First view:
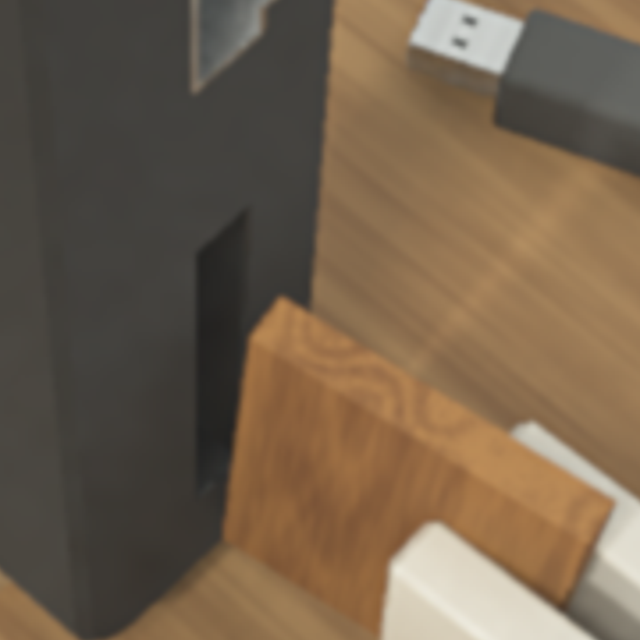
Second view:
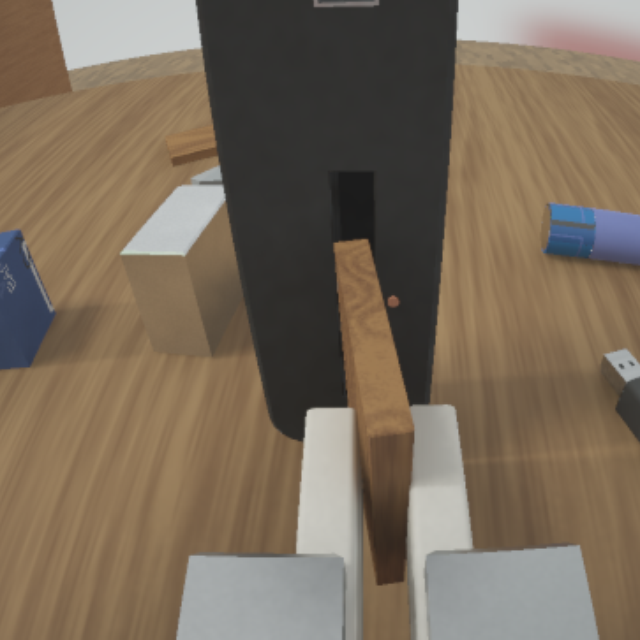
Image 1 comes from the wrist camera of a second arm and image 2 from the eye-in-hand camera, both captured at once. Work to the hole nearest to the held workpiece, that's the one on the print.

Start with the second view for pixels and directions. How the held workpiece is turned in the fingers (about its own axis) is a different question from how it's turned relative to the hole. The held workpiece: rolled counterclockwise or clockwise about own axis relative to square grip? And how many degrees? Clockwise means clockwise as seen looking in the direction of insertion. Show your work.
Across its leading end, its midline runs from [343, 350] to [371, 347]
Square in the fingers, that would run from [343, 350] to [371, 347]
So it's rolled about 0°
Final answer: 0°
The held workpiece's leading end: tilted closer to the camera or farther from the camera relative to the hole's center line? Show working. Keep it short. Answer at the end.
If it were straight, the held workpiece would be seen about 43° from end-on
It's seen about 47° from end-on
Its rear end leans 47 - 43 = 4° farther from the camera, so its leading end points closer to the camera
Final answer: Closer
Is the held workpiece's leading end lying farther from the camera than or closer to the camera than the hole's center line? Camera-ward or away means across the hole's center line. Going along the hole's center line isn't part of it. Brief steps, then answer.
The second view: leading end at [357, 348], hole at [356, 300]
The first view: leading end at [248, 426], hole at [221, 364]
Let g be the gap along the axis, d the offset away from the second view's camera, and s the offset to the right in the second view
s ≈ 0.7 mm
In the second view it looks 8.5 mm out along the axis: 0.62 g + 0.79 d = 8.5
In the first view it looks 5.9 mm out along the axis: 0.95 g + 0.29 d + 0.15 s = 5.9
Solving: g = 3.7 mm, d = 7.9 mm
Final answer: Farther
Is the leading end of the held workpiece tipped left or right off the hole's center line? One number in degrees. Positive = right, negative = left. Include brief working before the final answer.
Leading end at [357, 348]
30 mm back along its center line: [385, 496]
If it were straight, that would be at [350, 492]
The difference has a component of 35.5 px right
At about 6.91 px/mm, that's 35.5 / 6.91 = 5.1 mm
Its rear end leans asin(5.1 / 30) = 10° that way, so its leading end points left
Final answer: -10
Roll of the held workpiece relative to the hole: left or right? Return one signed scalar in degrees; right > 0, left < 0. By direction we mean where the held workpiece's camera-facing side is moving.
-1
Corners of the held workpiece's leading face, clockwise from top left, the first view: [280, 296], [248, 501], [221, 538], [249, 337]
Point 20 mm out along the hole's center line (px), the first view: [378, 493]
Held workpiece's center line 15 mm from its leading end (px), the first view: [378, 506]
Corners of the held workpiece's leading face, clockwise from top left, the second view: [333, 241], [367, 238], [374, 424], [350, 428]
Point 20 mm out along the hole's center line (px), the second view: [351, 384]
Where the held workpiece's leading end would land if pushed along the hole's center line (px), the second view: [358, 335]
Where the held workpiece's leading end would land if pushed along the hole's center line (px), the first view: [220, 403]
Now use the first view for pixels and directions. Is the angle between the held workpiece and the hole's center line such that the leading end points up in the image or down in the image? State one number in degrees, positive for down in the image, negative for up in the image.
+8
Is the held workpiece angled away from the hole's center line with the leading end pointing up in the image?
No
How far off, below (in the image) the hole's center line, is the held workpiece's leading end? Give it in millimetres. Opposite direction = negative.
+2.9
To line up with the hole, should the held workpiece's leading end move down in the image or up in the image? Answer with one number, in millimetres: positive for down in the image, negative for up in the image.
-2.9
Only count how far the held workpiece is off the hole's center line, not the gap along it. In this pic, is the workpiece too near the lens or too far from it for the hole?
Too far
